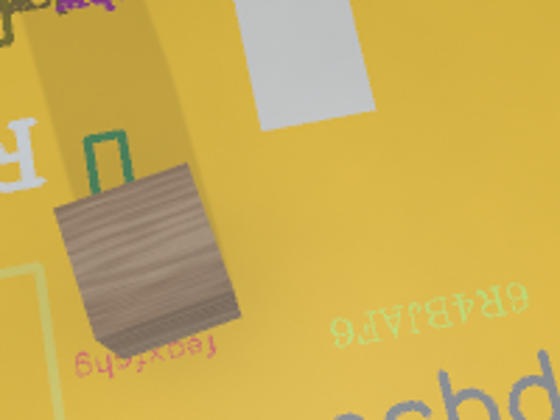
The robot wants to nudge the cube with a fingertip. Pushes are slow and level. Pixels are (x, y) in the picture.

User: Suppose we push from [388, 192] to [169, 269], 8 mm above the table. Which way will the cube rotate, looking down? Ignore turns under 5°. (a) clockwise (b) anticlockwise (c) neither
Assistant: c
